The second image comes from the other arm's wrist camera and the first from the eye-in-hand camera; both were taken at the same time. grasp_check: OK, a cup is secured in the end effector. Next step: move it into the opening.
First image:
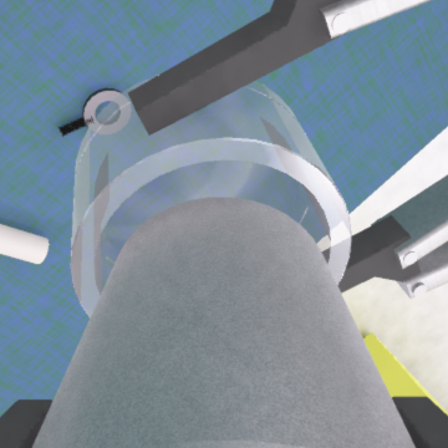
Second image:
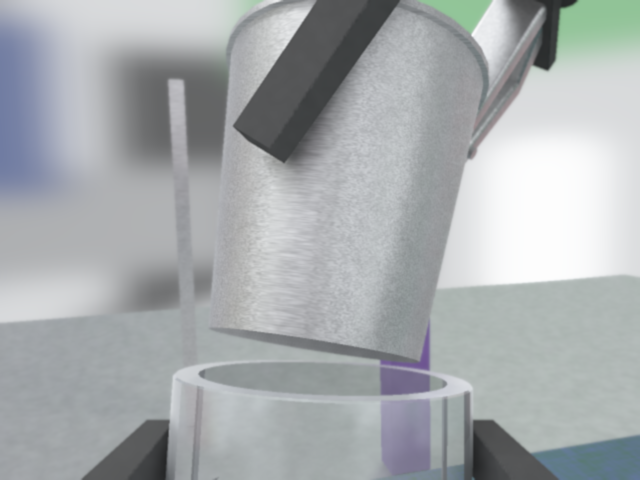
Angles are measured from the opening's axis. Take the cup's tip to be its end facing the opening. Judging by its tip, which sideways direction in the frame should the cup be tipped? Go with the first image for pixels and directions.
Left
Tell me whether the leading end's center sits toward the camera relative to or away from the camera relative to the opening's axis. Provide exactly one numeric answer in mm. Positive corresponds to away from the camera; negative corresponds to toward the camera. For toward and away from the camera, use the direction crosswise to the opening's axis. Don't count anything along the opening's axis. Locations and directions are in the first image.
+2.6
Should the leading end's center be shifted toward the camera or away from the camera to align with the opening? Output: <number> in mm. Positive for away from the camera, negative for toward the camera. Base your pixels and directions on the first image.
-2.6
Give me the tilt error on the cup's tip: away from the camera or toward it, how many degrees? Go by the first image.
Away from the camera, 5°
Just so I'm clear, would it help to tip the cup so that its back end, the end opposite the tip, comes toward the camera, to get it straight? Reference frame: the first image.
No
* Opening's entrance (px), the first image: (215, 262)
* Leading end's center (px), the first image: (220, 289)
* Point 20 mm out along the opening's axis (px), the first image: (229, 321)
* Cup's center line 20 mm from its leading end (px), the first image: (221, 349)
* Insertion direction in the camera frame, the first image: [-0.15, -0.51, 0.85]
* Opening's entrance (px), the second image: (322, 375)
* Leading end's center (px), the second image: (313, 346)
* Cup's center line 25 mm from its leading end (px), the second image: (328, 247)
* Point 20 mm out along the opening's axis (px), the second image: (325, 291)
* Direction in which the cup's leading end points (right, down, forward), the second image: [-0.15, 0.96, -0.25]
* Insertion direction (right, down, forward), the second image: [-0.04, 0.99, -0.13]
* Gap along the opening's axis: 6.7 mm
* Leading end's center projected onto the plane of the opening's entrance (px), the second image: (312, 374)
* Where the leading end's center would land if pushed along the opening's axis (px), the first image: (215, 271)
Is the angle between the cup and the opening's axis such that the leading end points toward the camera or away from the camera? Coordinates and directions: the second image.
Toward
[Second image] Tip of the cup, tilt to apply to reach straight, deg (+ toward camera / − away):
-7°
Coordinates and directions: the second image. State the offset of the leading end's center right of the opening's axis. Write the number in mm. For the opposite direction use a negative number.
-2.5
